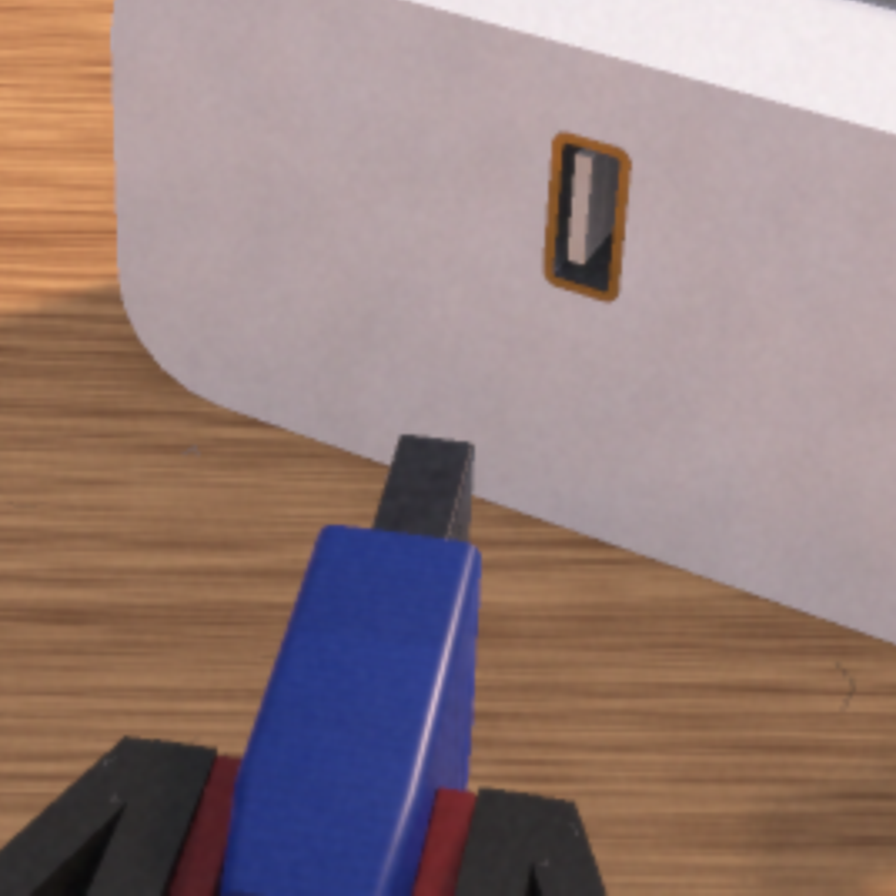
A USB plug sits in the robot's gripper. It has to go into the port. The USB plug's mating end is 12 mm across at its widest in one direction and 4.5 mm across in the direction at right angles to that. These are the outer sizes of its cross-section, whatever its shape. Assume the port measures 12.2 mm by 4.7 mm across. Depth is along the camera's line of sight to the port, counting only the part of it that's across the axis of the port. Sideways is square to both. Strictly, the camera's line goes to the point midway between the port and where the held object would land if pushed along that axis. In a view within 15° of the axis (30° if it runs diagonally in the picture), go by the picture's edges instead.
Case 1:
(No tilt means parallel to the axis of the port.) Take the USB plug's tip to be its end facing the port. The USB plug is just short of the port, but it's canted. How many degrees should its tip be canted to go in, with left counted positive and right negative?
-15°
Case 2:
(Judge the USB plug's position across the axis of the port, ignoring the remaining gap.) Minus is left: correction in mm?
-5.0 mm
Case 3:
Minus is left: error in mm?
5.0 mm
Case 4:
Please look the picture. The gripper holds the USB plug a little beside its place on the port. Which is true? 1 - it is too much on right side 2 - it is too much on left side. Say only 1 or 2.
1
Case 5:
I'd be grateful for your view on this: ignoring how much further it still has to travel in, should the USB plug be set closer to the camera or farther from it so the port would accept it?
farther
